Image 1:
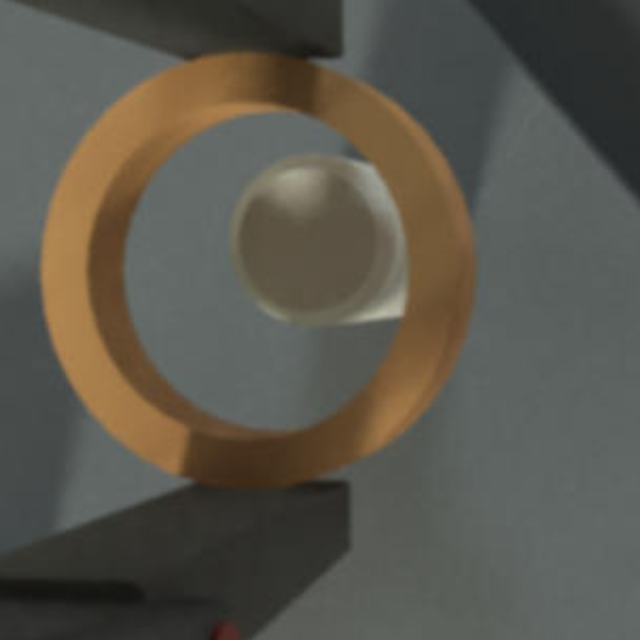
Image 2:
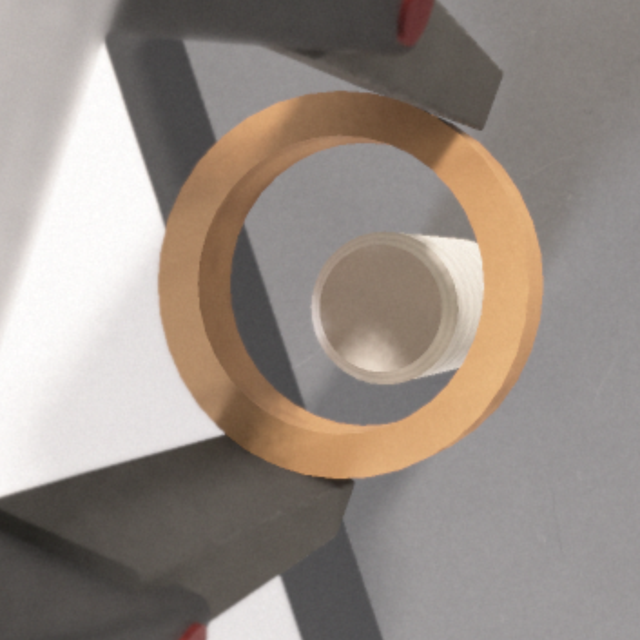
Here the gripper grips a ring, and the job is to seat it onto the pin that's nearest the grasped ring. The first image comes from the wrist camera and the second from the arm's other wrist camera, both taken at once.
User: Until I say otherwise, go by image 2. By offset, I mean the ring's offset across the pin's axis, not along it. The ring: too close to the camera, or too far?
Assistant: Too close
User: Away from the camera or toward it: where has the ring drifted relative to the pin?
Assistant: Toward it
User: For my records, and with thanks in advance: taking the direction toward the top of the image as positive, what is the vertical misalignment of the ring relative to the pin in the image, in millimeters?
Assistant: +2.3 mm
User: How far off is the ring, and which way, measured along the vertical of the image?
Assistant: 2.3 mm toward the top
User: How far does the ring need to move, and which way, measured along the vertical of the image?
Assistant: 2.3 mm toward the bottom
